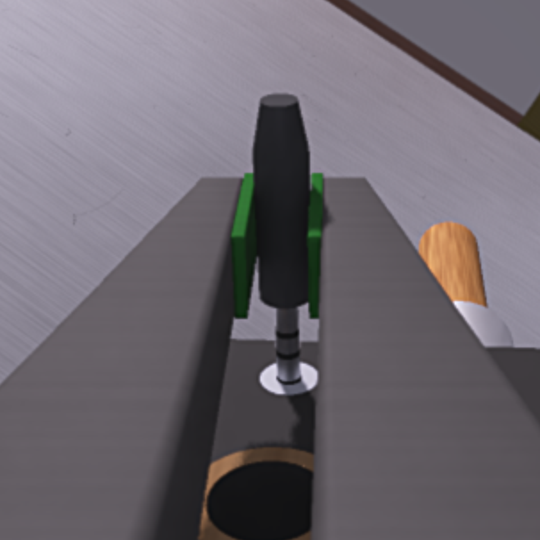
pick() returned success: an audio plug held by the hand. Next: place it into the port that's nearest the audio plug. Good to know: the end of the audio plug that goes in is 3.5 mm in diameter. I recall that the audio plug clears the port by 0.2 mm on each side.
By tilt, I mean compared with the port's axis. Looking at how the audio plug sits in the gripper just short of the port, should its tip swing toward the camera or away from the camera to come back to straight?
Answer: Its tip should swing 2° toward the camera.
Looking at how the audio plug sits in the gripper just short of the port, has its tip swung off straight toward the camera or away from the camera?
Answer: Its tip has swung 2° away from the camera.
